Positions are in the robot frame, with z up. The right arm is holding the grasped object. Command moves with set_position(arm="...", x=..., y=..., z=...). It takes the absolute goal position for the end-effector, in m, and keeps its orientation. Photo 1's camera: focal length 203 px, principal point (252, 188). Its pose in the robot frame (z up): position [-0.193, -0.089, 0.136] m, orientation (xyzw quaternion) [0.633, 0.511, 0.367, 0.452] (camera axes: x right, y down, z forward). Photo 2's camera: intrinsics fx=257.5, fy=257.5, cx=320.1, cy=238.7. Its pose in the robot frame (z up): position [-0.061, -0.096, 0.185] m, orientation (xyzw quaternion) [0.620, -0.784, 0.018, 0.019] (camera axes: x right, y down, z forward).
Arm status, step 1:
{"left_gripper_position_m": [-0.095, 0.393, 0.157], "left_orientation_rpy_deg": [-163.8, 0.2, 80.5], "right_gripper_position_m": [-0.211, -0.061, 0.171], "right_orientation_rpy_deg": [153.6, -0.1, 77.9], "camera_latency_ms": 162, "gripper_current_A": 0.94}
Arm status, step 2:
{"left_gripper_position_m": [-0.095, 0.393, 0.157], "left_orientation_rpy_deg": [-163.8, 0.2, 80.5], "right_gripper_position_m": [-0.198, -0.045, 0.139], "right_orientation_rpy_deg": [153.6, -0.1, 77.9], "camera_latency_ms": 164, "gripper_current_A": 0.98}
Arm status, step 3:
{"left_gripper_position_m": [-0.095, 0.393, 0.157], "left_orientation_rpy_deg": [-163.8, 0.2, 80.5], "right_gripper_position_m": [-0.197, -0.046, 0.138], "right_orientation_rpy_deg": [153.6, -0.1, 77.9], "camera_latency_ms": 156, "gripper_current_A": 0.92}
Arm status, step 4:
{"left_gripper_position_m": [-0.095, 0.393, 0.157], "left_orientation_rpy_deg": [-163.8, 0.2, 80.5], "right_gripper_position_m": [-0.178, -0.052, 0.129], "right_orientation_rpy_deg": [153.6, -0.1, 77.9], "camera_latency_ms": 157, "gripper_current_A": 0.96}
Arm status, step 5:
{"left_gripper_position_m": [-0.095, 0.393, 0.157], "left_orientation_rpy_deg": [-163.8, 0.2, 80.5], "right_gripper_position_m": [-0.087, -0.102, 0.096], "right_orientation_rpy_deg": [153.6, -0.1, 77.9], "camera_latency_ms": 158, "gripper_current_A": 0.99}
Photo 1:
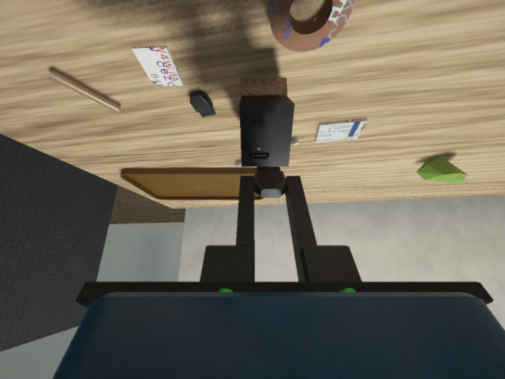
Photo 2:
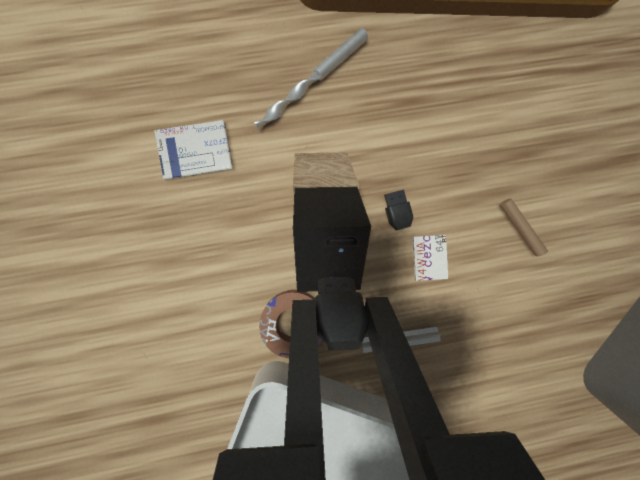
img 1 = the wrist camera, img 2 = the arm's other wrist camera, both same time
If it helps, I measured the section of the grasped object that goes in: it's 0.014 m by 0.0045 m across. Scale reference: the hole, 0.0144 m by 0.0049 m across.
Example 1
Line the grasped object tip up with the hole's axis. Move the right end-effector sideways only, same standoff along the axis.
set_position(arm="right", x=-0.088, y=-0.107, z=0.096)
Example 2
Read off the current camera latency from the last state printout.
158 ms
